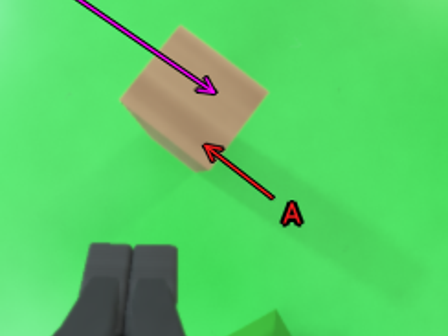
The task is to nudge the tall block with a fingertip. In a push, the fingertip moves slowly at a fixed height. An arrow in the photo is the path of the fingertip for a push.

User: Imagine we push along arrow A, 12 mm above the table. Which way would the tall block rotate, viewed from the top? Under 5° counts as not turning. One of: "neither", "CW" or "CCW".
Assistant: neither
